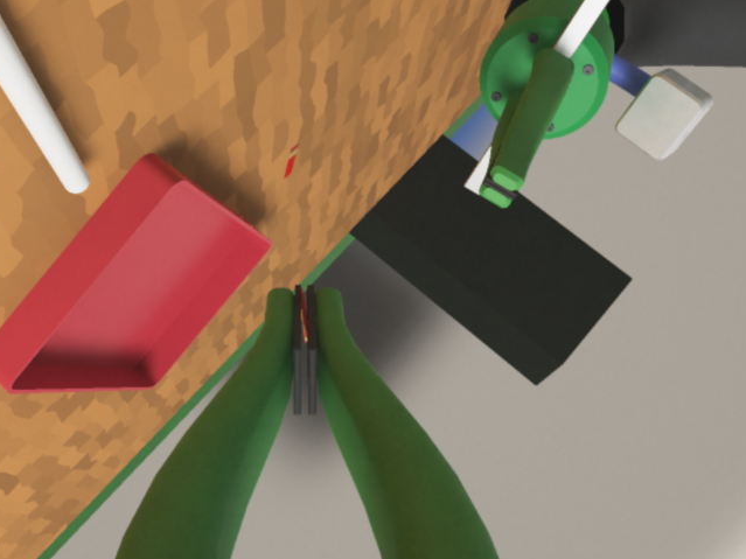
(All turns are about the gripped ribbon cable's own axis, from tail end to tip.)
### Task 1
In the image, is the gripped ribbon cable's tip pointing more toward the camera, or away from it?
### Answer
away

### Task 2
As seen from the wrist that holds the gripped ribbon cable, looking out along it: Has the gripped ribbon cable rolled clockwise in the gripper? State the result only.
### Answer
no
